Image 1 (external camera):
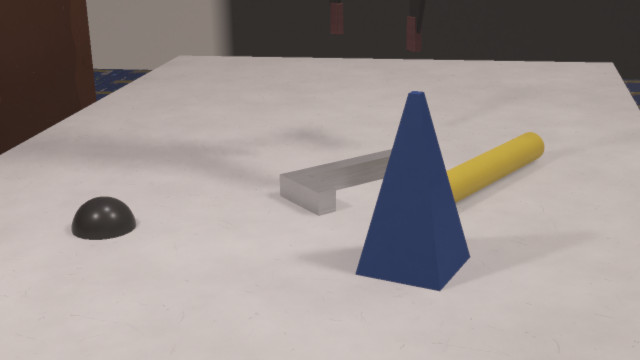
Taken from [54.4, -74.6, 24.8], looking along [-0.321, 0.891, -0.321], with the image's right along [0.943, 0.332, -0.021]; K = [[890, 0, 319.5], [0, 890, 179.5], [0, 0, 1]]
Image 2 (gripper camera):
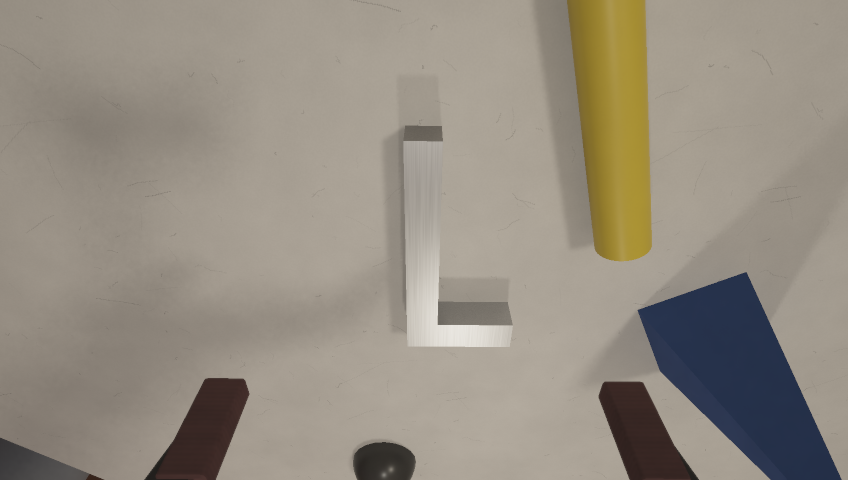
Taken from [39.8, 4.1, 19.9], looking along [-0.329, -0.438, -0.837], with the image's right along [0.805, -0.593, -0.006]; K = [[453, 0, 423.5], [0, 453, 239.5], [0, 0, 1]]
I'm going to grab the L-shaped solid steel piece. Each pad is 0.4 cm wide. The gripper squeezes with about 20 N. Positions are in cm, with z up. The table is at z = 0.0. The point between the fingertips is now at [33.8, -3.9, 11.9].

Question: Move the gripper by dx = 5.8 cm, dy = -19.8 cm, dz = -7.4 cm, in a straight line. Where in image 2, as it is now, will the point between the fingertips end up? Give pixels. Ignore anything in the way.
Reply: [721, 428]

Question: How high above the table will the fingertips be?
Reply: 4.5 cm

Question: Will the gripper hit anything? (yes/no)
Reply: yes

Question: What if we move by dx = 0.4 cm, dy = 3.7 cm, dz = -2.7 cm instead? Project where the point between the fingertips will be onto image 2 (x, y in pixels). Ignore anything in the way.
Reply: [355, 232]
